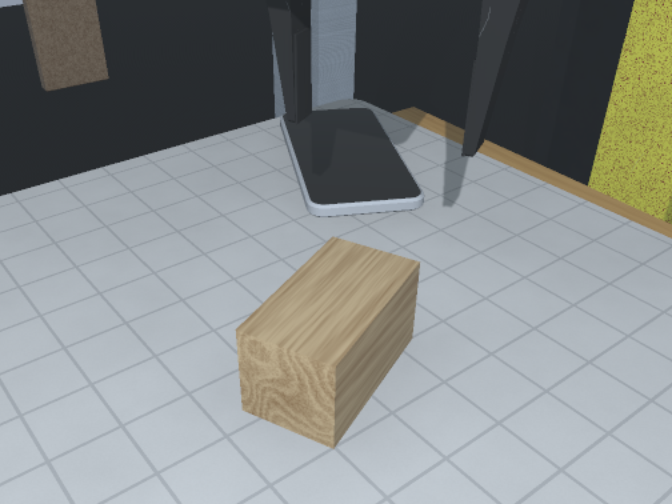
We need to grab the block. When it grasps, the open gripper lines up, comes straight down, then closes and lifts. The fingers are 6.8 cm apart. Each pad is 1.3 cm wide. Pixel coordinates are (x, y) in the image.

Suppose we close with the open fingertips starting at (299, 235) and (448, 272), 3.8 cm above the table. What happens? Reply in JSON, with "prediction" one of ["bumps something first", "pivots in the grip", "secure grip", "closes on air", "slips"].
{"prediction": "secure grip"}
